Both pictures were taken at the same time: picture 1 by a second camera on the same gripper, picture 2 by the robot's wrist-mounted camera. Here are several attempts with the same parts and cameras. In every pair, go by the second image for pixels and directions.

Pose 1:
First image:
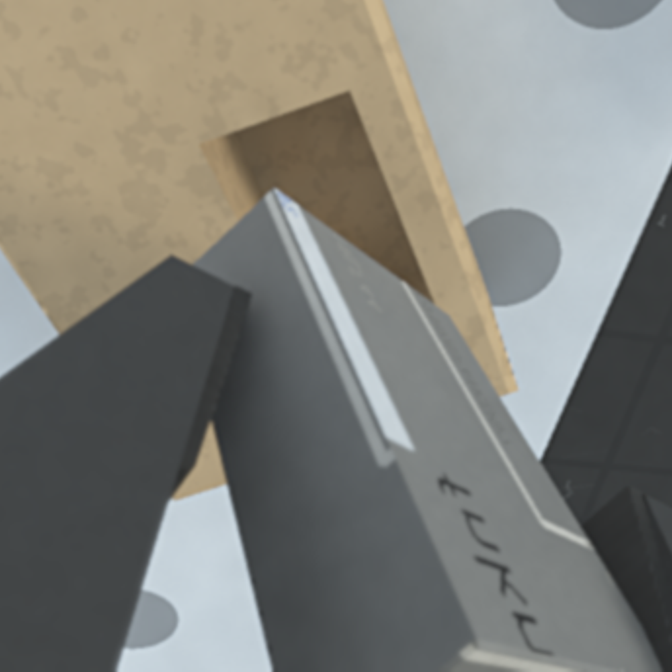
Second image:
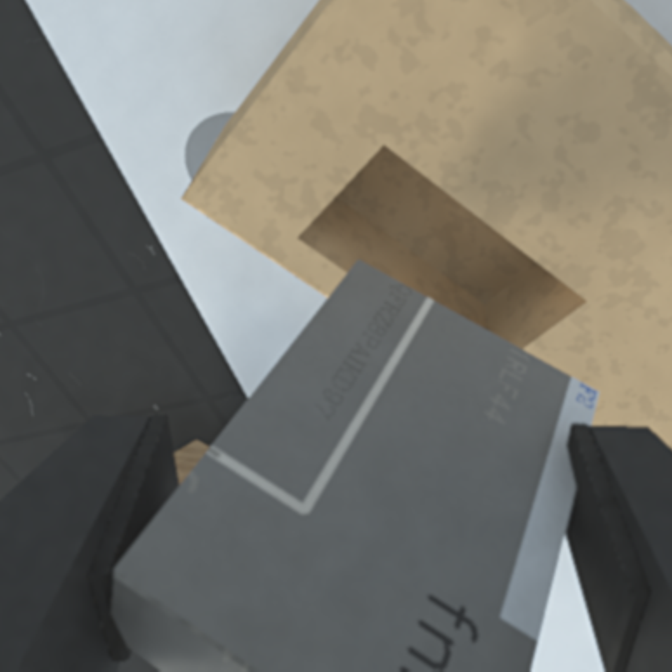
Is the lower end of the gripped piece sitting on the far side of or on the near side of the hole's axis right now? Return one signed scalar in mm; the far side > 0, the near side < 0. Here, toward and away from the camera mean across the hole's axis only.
2

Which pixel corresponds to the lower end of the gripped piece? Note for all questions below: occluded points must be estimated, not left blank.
(455, 355)

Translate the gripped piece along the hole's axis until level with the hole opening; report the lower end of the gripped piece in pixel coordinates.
(453, 280)

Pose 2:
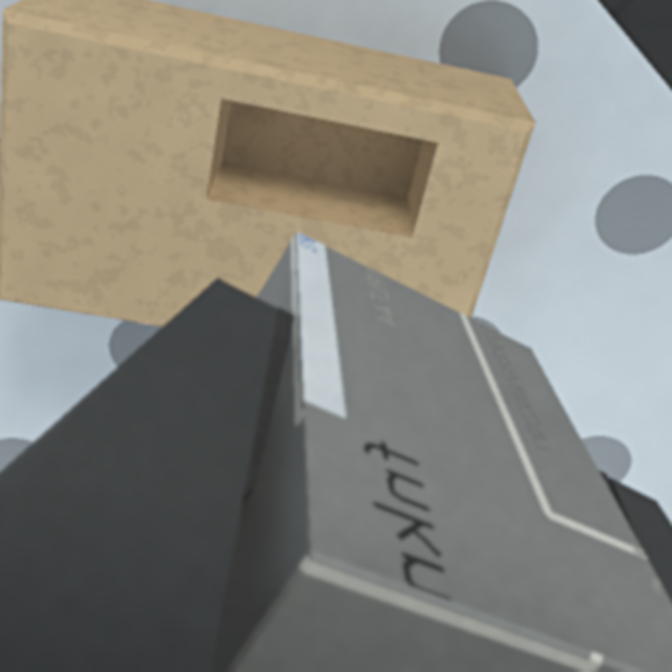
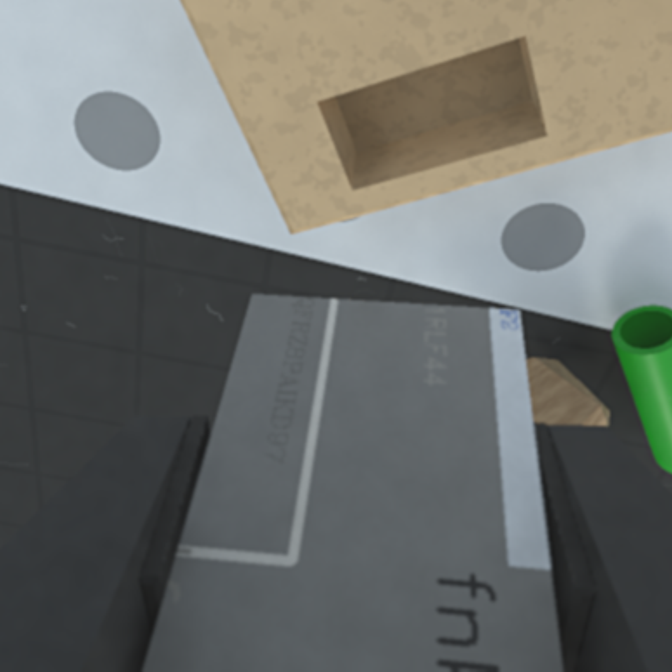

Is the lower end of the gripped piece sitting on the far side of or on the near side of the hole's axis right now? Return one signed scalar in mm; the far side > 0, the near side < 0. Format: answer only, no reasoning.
6

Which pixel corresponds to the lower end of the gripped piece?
(382, 337)

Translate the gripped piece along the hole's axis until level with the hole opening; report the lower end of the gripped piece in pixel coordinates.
(388, 153)

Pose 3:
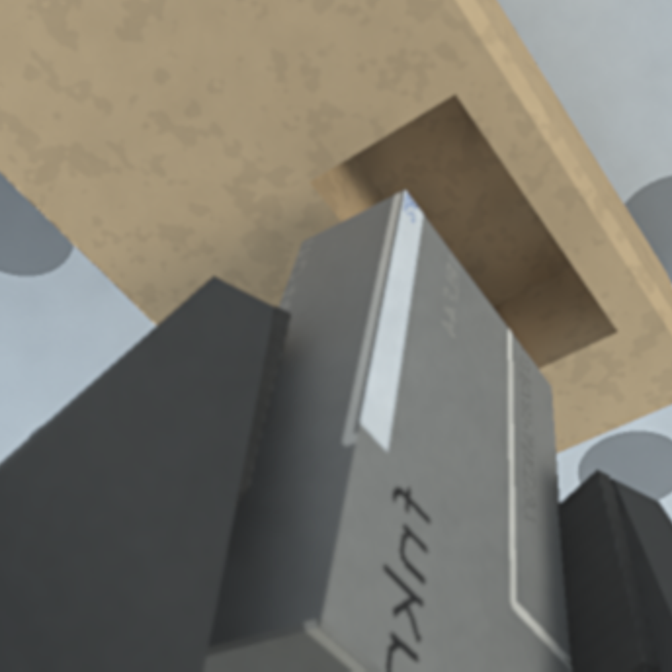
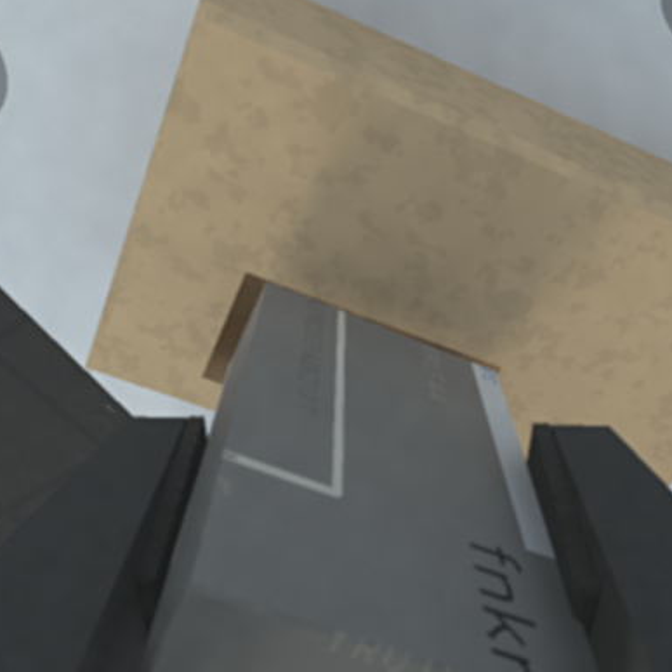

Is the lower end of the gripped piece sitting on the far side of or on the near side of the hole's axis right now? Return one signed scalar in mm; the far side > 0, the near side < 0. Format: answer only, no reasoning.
-5

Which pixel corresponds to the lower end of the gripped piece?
(361, 367)

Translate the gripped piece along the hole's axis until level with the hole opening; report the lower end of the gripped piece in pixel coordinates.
(362, 341)

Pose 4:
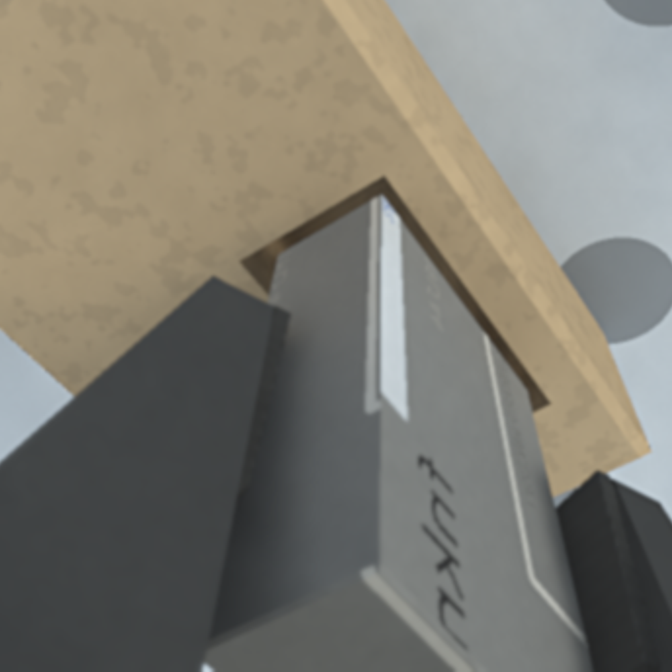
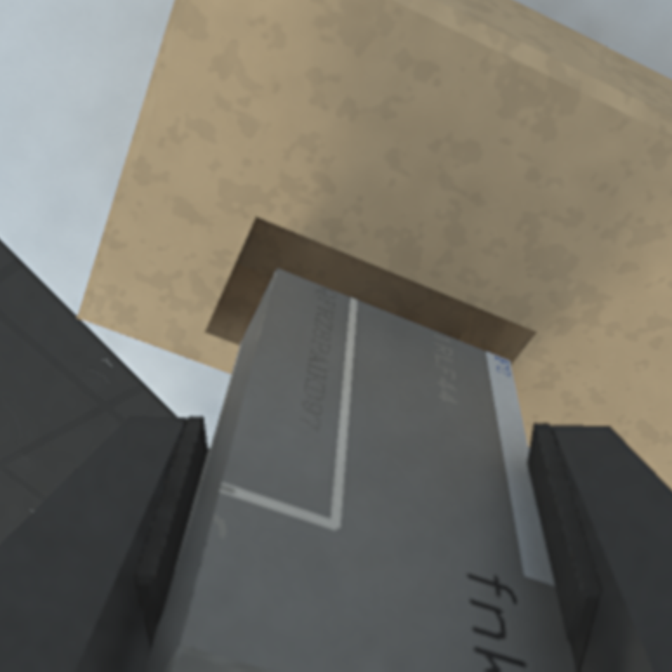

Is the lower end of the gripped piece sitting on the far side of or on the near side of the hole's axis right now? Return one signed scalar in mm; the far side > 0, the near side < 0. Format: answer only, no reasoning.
2

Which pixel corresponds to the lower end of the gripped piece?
(373, 351)

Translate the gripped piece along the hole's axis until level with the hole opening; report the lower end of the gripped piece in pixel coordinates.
(374, 346)
